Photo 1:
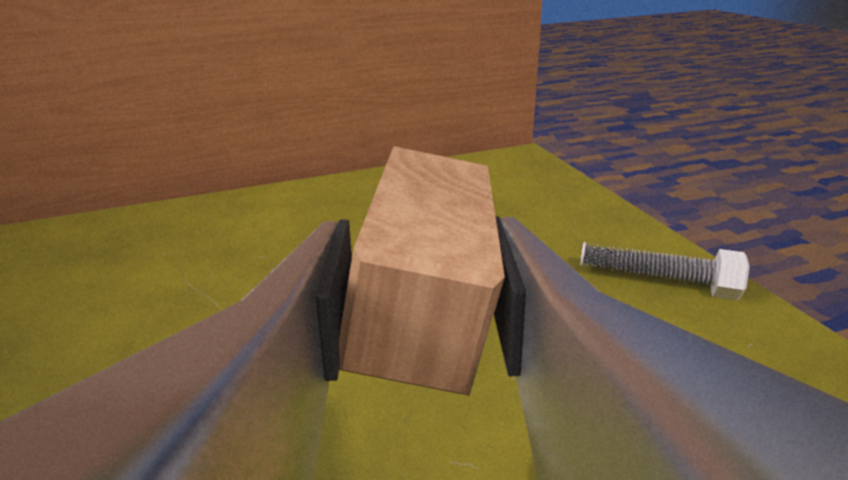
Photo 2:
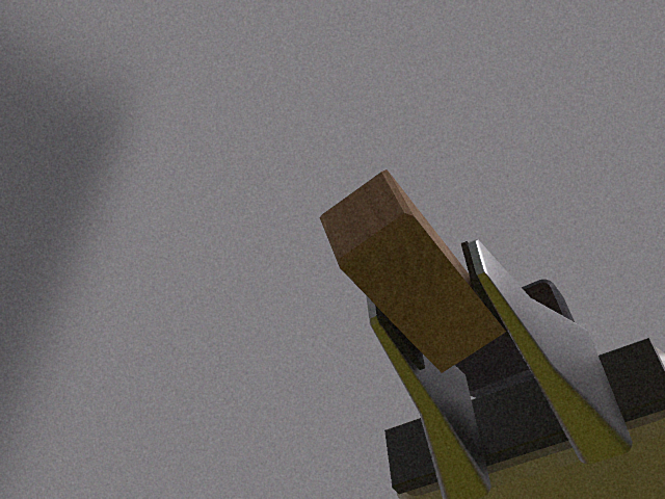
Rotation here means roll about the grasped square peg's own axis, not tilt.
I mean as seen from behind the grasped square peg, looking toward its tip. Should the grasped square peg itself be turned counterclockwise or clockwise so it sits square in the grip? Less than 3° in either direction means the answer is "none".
Counterclockwise

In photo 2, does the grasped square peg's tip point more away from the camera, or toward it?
Toward
